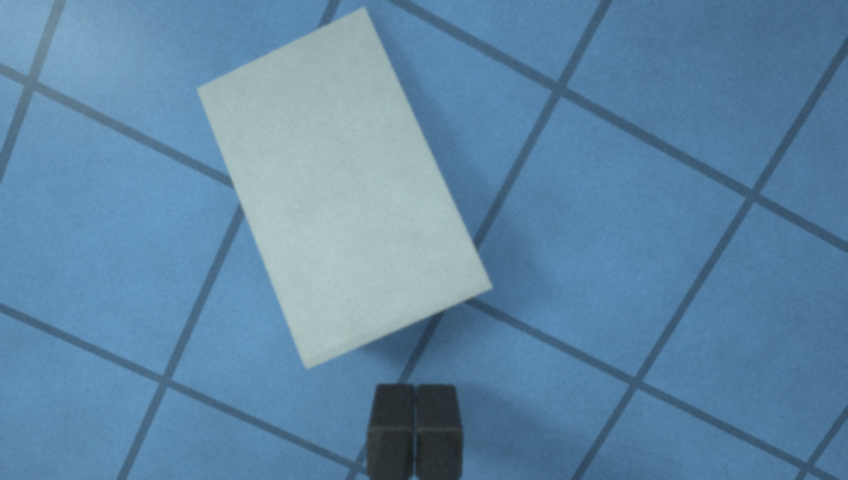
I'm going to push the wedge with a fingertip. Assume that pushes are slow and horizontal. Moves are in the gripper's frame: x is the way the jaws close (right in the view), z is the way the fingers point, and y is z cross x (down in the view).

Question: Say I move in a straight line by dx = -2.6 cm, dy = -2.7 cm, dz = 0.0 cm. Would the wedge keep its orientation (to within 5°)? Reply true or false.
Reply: false

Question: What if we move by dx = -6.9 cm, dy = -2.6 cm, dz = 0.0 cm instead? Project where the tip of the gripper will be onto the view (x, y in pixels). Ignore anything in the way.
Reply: (121, 297)

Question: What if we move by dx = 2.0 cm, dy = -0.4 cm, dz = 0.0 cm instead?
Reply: (498, 392)
